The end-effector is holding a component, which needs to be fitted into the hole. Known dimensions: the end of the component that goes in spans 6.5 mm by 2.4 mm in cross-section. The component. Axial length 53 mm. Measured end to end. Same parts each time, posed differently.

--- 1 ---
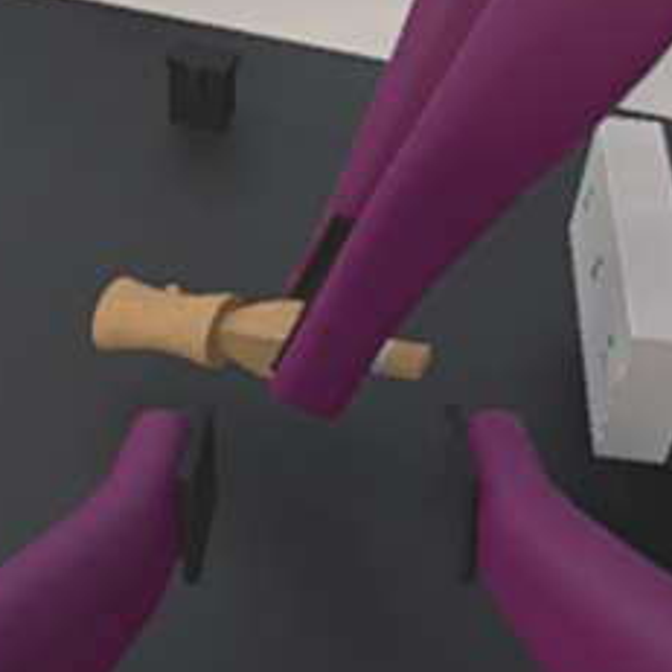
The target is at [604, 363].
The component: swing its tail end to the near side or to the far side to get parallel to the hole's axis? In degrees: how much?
21 deg to the near side

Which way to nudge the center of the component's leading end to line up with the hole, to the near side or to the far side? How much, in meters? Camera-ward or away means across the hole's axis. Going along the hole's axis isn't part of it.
0.0009 m to the far side

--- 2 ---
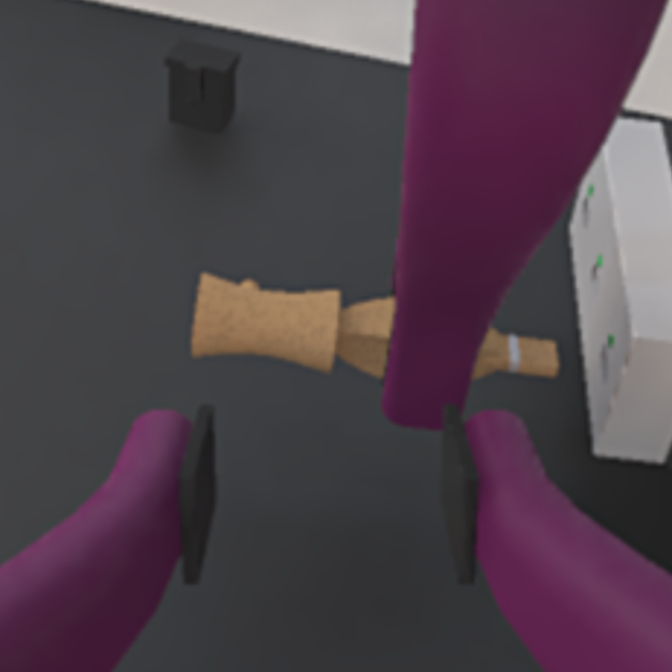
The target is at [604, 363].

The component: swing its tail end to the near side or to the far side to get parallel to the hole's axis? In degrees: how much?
3 deg to the far side

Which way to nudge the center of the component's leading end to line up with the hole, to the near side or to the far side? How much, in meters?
0.0015 m to the far side

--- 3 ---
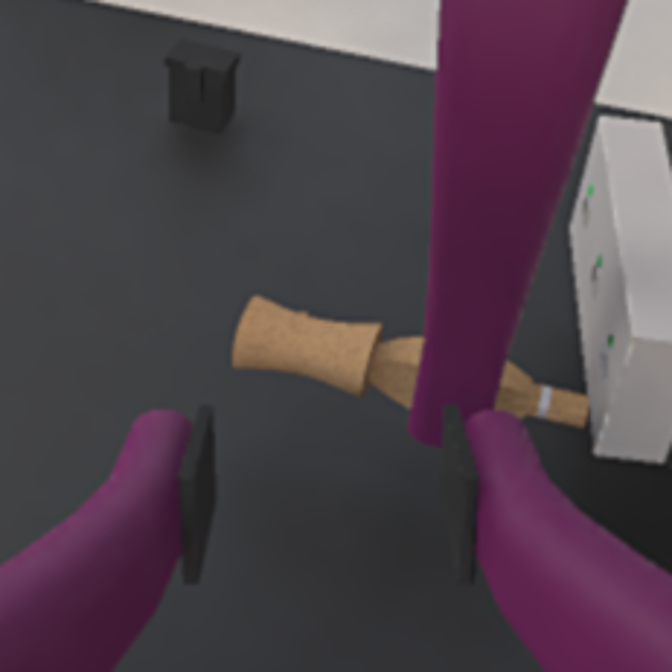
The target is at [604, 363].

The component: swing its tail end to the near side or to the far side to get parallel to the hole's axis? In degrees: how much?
8 deg to the near side

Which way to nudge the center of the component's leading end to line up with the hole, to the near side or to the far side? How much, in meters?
0.0009 m to the far side

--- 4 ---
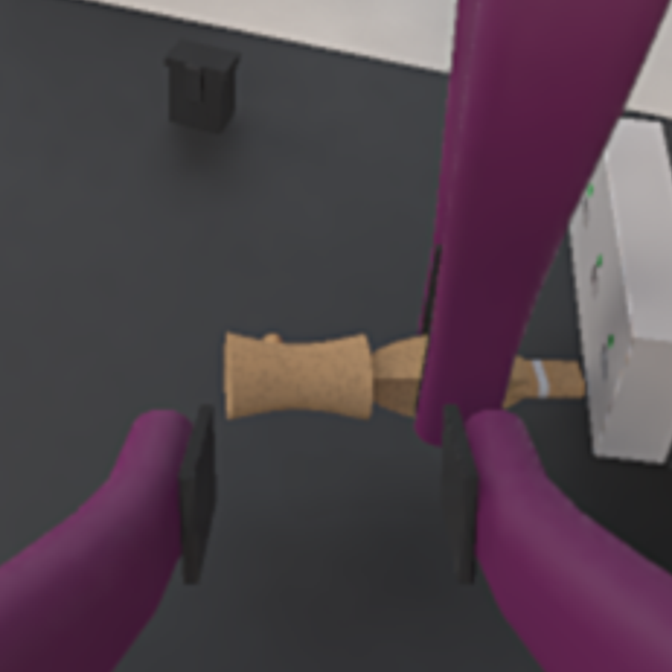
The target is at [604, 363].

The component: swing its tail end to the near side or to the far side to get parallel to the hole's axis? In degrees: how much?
9 deg to the far side

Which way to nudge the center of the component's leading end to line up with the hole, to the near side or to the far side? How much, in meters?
0.0021 m to the near side

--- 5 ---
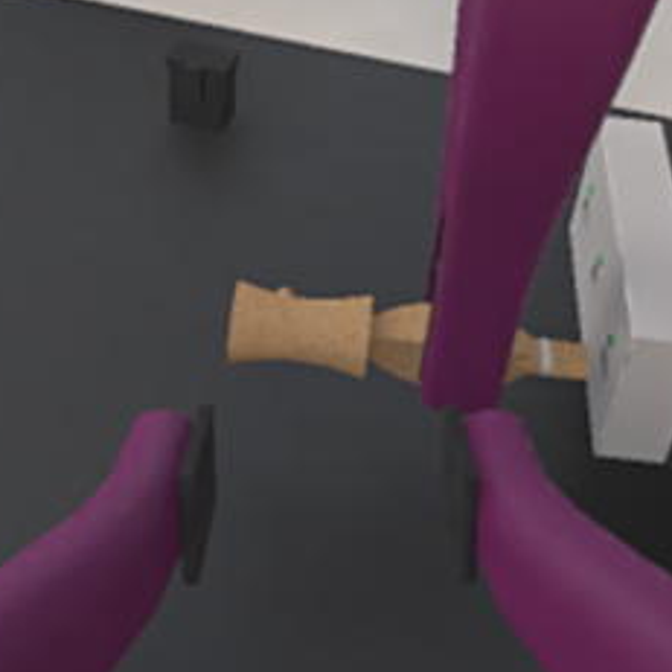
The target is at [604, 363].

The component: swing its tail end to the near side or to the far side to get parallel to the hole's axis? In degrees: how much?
0 deg

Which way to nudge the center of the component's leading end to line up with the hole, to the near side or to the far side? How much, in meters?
0.0000 m

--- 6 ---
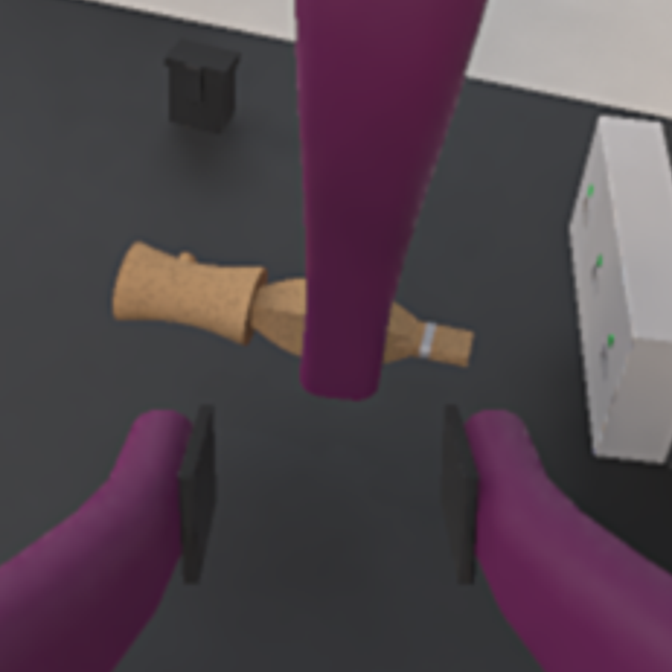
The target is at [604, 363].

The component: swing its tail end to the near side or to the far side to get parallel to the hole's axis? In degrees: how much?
6 deg to the near side

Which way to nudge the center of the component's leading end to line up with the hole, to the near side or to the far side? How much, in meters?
0.0001 m to the far side

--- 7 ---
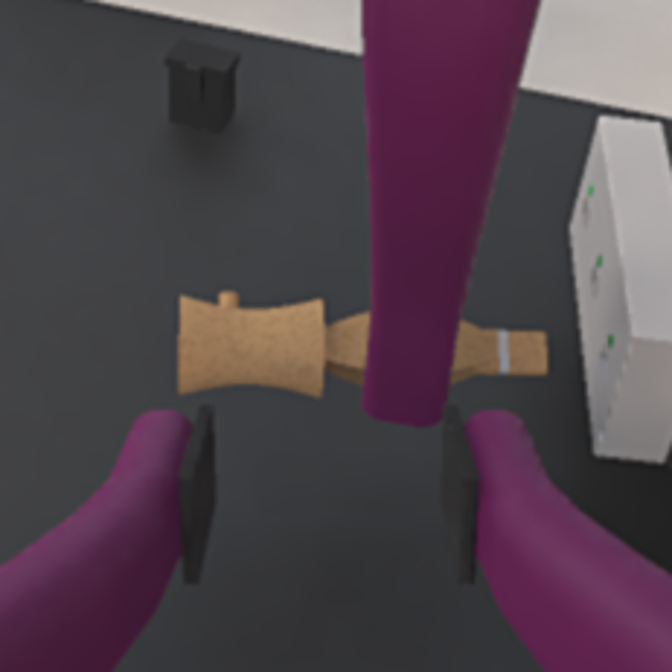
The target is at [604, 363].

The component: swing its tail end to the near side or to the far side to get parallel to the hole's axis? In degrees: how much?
6 deg to the far side

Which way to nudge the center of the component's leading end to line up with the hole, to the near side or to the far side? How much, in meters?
0.0037 m to the far side
